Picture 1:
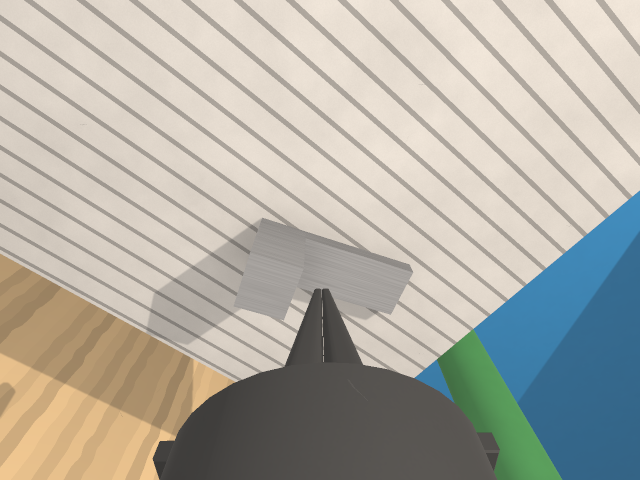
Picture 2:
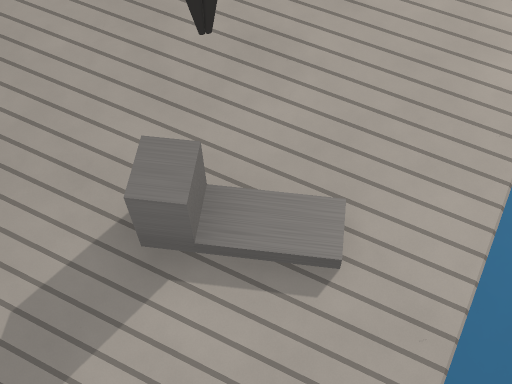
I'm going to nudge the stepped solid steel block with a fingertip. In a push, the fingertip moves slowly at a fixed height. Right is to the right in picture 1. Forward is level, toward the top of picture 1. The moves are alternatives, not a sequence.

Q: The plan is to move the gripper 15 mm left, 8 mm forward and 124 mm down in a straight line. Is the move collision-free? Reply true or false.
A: true

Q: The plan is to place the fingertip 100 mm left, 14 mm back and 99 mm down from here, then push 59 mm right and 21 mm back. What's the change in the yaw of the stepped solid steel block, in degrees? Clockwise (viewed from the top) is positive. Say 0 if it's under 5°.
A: 0

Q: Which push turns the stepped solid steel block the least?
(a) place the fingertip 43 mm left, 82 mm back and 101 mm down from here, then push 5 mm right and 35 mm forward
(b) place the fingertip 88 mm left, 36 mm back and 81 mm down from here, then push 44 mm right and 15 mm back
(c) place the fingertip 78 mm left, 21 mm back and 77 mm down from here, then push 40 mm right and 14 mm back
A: (c)

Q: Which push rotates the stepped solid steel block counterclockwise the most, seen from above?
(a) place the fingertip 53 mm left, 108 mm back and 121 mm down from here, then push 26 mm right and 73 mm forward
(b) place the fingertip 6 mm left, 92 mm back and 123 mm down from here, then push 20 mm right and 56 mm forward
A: (b)

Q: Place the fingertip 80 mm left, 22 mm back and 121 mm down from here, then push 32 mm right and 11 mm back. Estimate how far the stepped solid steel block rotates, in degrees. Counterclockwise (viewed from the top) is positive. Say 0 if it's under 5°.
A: 0

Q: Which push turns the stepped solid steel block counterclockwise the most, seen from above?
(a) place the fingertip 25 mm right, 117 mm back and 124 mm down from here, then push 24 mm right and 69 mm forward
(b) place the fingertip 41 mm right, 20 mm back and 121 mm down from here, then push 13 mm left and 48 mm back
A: (a)

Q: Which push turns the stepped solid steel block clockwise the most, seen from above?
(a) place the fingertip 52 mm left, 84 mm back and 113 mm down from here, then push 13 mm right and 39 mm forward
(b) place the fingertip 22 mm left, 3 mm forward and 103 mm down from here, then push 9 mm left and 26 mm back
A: (a)
